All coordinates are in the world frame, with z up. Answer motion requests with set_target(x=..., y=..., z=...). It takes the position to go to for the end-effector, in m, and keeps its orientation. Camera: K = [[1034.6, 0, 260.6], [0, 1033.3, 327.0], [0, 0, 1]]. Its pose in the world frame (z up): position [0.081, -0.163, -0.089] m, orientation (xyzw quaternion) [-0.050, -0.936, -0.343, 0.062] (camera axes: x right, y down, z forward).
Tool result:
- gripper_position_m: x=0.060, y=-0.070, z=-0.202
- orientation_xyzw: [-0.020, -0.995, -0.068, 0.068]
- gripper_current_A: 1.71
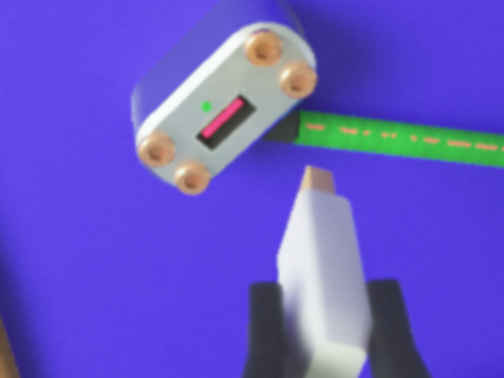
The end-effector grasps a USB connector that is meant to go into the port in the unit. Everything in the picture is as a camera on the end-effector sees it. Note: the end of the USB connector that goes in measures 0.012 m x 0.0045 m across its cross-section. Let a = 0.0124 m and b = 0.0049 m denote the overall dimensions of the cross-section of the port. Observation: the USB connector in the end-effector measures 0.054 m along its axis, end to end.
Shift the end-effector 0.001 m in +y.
set_target(x=0.060, y=-0.069, z=-0.202)
